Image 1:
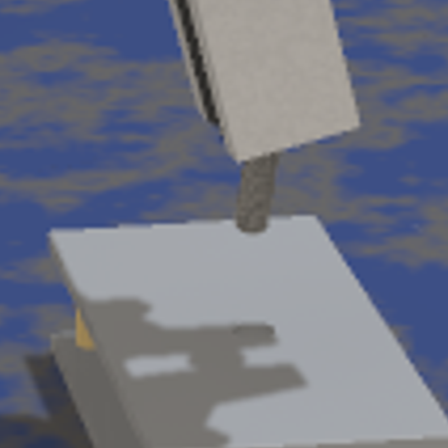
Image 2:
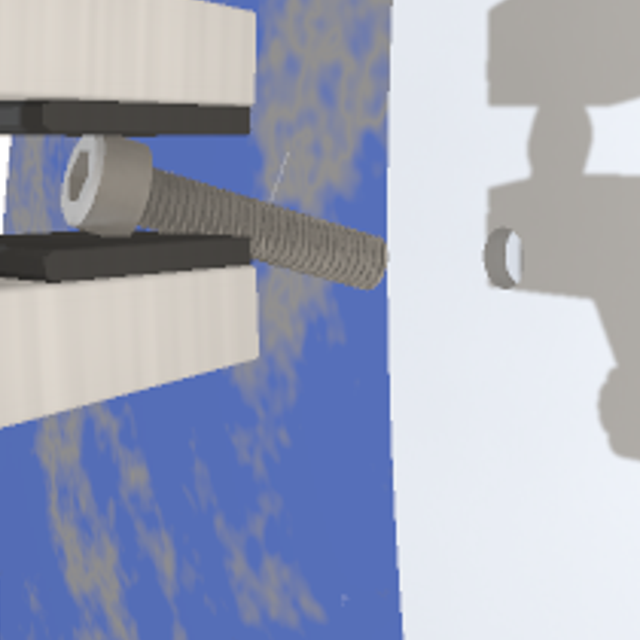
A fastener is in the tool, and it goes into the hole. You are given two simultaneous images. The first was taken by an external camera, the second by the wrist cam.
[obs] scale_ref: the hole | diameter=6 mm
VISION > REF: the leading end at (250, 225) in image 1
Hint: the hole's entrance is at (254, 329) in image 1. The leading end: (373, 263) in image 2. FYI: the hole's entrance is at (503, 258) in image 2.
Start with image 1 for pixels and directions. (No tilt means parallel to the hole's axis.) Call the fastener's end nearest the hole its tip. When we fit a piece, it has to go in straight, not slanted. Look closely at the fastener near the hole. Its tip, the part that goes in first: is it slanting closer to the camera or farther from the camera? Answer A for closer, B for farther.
B
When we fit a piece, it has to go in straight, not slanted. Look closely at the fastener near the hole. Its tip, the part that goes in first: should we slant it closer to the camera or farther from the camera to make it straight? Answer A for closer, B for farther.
A
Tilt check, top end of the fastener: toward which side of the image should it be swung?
Left
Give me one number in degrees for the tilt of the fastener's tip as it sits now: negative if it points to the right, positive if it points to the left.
+8°
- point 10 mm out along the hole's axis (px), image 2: (423, 264)
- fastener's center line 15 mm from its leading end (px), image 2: (226, 221)
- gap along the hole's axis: 16.0 mm
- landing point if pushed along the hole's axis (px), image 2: (505, 254)
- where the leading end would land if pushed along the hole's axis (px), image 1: (252, 331)
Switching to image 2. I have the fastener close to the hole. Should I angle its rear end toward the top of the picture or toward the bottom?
Bottom
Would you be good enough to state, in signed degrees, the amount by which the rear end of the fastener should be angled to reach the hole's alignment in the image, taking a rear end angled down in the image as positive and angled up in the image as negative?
+16°
